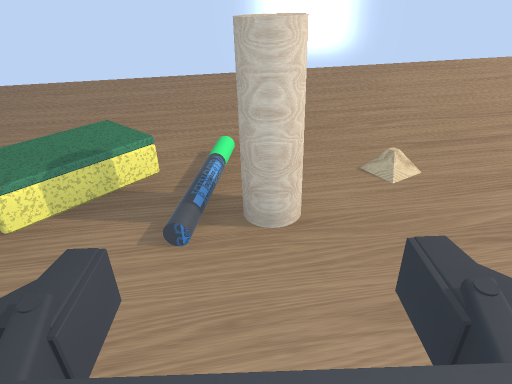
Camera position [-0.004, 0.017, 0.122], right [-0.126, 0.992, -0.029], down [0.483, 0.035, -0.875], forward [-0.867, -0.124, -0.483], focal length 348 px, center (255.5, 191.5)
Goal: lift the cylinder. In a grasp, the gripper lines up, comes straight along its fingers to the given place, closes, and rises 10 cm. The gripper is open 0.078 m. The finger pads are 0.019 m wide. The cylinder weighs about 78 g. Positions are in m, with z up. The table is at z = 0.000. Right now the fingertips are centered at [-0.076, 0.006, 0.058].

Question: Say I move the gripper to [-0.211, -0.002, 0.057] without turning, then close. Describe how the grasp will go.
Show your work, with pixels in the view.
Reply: Open fingertips: [207, 123] and [334, 119]
Their height above the table: 0.057 m
Way in: clear.
The fingers overlap it by 0.032 m from their tips.
Width at the pads: 0.037 m
Once gripped, the pads press on it head-on.
Weight: about 78 g
Center of mass: [271, 126]
The pads can hold that.
Answer: It's held firmly, and lifts cleanly.
